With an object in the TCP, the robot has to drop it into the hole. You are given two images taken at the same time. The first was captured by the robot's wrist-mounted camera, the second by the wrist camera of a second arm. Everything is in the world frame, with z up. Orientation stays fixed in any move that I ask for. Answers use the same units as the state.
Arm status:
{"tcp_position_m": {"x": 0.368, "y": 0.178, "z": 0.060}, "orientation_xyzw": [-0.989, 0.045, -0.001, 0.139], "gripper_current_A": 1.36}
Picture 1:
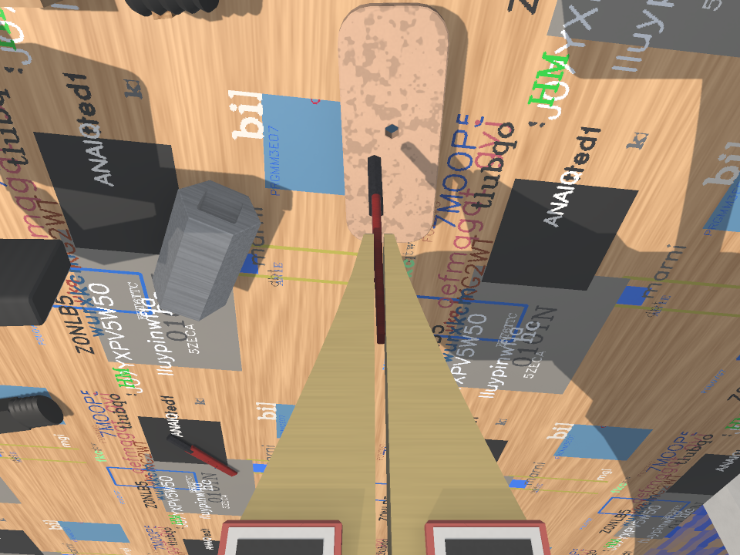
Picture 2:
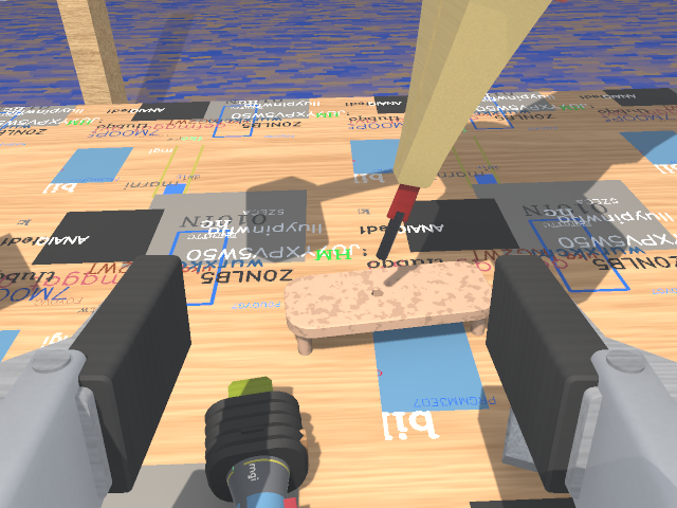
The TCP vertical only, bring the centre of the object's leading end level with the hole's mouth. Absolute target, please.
{"x": 0.368, "y": 0.178, "z": 0.041}
